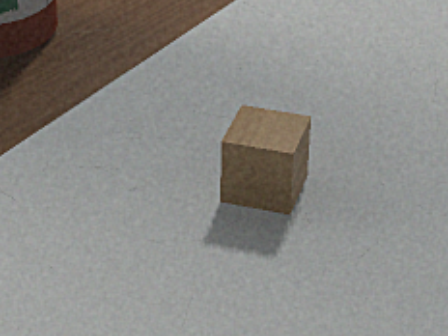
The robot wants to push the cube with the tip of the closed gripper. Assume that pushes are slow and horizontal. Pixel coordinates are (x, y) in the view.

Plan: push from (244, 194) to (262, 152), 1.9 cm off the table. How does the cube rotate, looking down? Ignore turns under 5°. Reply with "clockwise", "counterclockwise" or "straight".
straight
